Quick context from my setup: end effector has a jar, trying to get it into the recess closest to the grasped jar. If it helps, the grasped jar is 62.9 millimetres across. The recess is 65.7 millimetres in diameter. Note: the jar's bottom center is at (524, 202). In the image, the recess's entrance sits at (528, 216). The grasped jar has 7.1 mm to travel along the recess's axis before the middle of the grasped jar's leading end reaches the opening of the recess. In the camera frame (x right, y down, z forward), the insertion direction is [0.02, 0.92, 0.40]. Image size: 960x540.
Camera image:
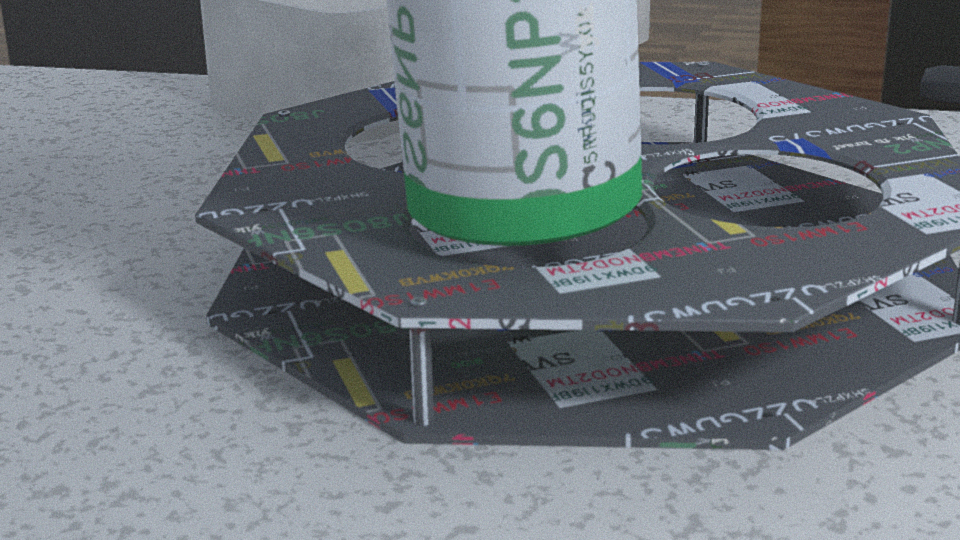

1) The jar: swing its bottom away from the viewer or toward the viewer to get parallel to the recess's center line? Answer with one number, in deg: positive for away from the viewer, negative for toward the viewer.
0

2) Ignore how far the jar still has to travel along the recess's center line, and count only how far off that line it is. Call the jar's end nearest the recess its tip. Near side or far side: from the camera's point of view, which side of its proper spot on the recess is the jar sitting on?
Near side

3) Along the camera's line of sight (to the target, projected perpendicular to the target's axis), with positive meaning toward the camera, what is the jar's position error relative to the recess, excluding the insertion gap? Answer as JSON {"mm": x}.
{"mm": 7}

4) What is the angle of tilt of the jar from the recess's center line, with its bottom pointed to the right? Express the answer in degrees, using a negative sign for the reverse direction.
3

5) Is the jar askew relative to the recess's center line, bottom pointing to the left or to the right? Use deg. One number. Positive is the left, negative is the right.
-3

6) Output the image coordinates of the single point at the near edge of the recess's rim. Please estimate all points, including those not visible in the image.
(528, 264)

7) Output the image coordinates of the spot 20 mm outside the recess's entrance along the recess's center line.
(527, 147)

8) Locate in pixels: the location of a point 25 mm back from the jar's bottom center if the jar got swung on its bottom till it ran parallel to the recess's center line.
(524, 112)

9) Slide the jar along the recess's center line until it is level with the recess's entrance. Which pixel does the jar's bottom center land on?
(524, 226)
